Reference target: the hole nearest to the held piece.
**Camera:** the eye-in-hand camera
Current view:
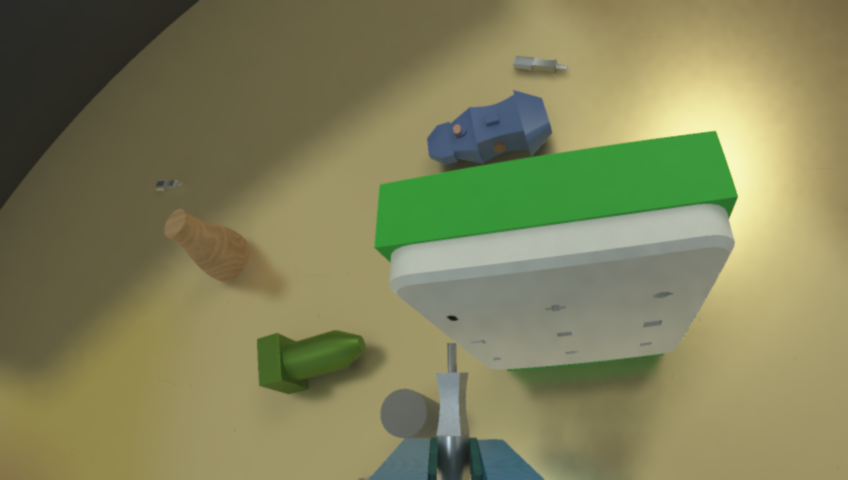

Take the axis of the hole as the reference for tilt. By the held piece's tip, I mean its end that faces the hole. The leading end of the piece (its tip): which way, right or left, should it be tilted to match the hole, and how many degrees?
Right, 2°

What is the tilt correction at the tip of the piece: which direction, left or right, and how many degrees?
Right, 2°

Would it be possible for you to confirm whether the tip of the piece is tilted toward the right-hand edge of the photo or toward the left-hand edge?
It is tilted toward the left-hand edge.

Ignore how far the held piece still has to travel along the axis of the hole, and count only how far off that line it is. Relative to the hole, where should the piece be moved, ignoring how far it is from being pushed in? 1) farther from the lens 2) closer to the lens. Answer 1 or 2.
2

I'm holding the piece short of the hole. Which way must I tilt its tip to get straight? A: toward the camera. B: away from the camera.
B

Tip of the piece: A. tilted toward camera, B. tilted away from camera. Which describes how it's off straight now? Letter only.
A

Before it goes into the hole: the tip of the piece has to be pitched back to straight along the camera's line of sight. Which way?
Away from the lens
